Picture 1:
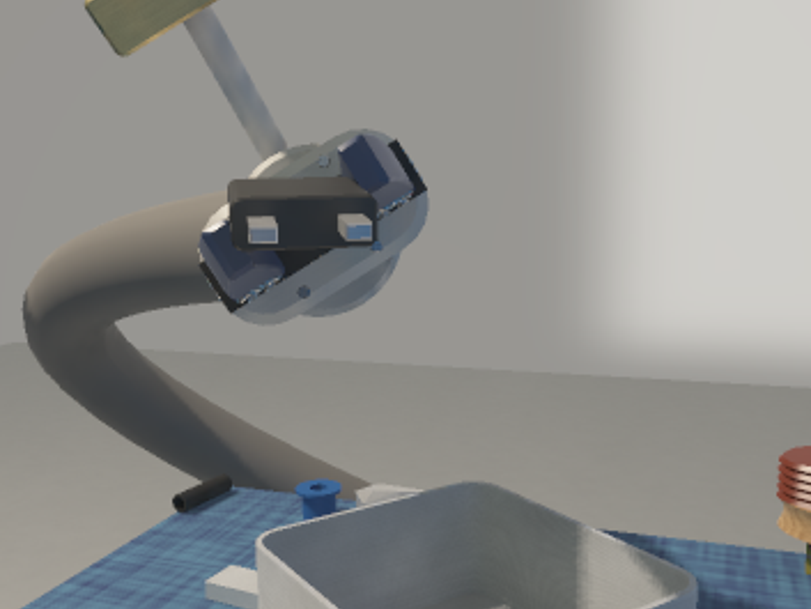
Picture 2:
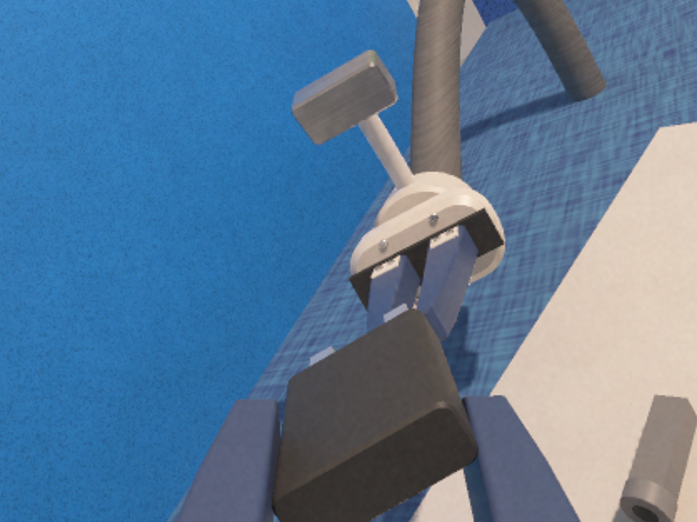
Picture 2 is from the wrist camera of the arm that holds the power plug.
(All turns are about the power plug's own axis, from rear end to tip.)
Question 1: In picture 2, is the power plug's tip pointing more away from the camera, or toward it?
away

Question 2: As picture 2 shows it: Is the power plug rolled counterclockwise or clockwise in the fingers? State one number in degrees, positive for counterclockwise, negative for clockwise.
31

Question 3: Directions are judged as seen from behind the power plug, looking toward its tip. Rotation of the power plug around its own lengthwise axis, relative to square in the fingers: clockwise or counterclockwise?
counterclockwise

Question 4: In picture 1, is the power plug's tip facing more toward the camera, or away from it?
toward

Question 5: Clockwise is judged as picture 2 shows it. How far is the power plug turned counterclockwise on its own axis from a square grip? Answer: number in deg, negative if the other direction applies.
31
